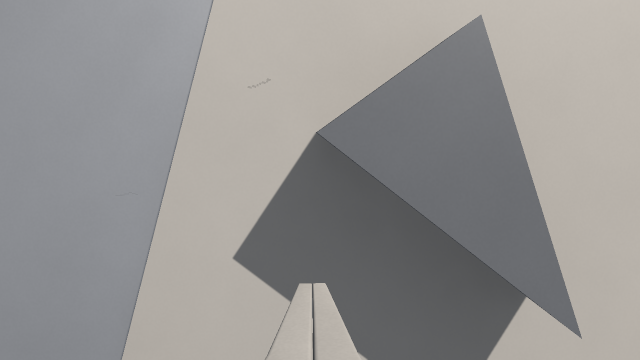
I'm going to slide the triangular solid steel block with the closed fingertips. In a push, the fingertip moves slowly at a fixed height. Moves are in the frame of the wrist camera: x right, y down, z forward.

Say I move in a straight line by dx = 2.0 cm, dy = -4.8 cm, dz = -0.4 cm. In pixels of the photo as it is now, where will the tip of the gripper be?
(390, 119)

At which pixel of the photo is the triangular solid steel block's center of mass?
(444, 161)

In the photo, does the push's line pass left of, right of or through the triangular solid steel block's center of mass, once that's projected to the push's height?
Left of it

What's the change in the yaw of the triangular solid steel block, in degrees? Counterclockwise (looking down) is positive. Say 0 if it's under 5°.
-30

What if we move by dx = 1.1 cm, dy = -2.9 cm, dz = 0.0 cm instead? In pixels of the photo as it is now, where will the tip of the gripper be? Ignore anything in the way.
(354, 192)

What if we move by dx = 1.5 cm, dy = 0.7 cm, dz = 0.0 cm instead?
(368, 330)
